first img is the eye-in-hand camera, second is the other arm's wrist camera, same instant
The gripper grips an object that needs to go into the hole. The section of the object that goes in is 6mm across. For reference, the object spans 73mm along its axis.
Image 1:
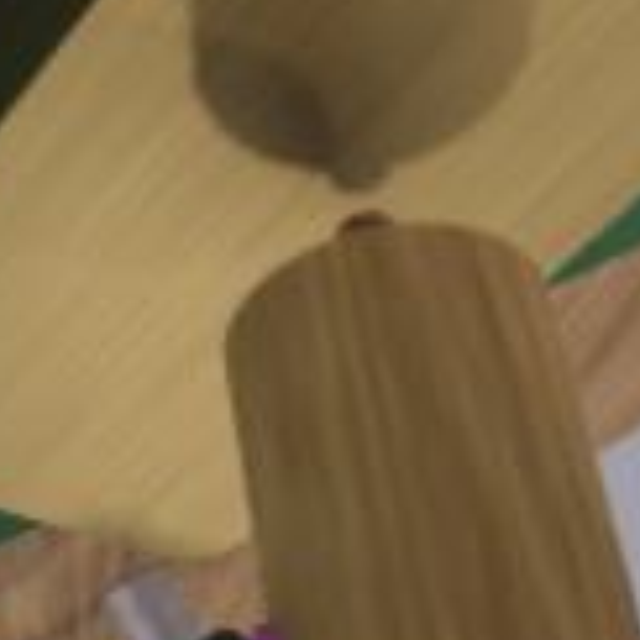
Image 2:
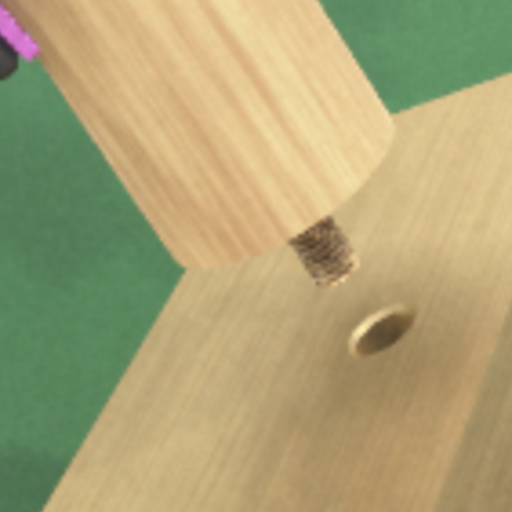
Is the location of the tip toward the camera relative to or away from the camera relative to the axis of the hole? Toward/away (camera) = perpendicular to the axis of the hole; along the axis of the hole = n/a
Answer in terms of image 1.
Toward
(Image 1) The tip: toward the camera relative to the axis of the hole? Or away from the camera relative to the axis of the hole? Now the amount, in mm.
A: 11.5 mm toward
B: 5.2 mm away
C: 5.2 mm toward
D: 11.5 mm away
A
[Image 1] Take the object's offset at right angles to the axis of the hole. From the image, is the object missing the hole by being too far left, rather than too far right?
No
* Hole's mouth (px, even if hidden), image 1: [358, 284]
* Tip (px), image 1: [365, 230]
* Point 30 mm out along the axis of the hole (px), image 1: [412, 537]
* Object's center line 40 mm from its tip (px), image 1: [448, 603]
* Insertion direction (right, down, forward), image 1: [-0.14, -0.72, 0.68]
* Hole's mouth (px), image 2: [382, 329]
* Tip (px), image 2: [338, 272]
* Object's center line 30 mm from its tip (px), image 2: [200, 62]
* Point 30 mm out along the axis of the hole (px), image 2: [241, 114]
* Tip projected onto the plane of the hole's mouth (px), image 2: [353, 295]
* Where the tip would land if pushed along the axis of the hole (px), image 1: [359, 203]
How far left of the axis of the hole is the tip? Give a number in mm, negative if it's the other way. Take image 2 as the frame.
0.6
